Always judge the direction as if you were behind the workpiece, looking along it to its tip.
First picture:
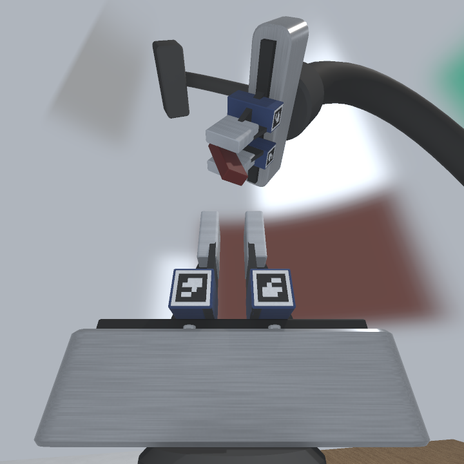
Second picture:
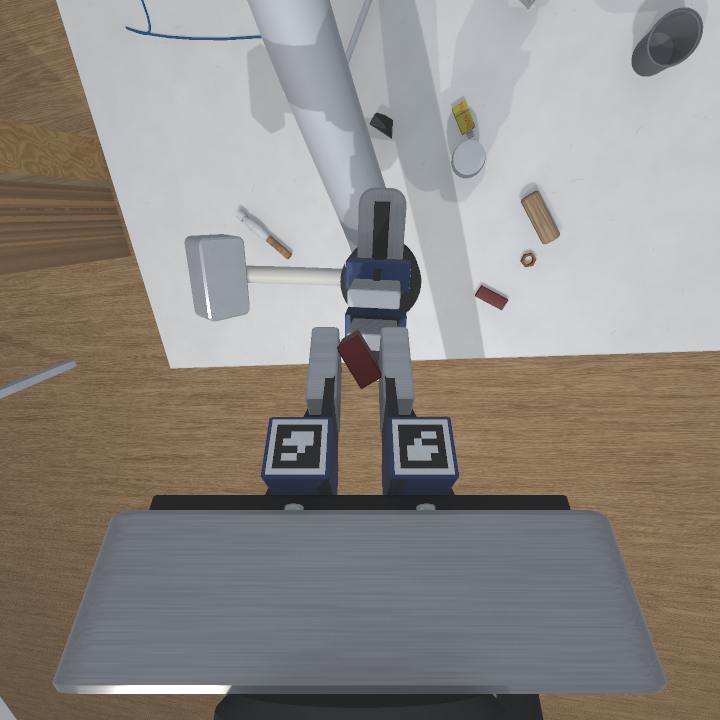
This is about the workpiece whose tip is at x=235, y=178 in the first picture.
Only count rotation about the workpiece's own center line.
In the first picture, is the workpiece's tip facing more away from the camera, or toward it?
Toward
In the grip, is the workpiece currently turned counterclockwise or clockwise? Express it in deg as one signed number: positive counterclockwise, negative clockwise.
31
